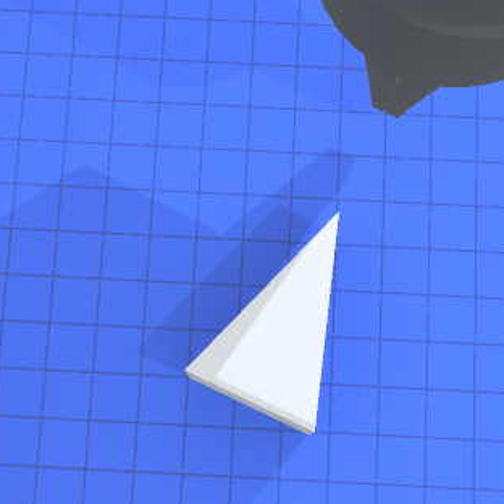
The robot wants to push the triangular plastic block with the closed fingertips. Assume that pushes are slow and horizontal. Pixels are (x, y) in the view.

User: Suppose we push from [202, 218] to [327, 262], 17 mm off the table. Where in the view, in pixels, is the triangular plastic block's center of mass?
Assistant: [278, 342]

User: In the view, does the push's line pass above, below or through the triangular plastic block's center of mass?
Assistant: Above it

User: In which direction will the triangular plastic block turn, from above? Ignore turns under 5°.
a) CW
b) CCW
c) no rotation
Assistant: a
